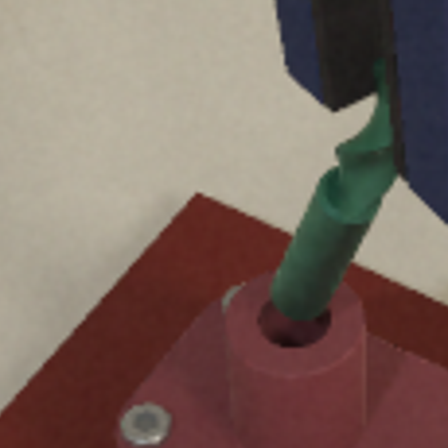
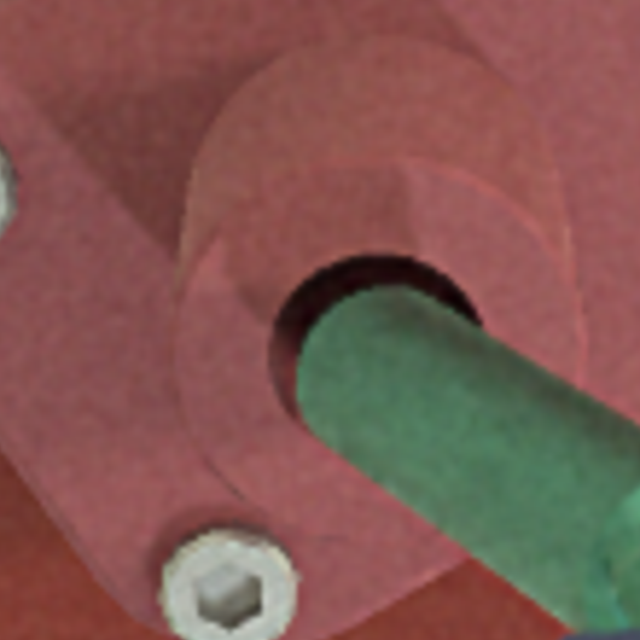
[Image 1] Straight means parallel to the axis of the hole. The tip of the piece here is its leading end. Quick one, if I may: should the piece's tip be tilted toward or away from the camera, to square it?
Toward
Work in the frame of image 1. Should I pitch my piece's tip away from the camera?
No.
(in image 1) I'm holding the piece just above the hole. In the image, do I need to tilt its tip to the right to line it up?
Yes
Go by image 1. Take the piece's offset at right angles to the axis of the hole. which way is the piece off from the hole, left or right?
right
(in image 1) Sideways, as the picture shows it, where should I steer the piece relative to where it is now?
Further left
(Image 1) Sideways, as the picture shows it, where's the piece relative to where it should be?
Too far right
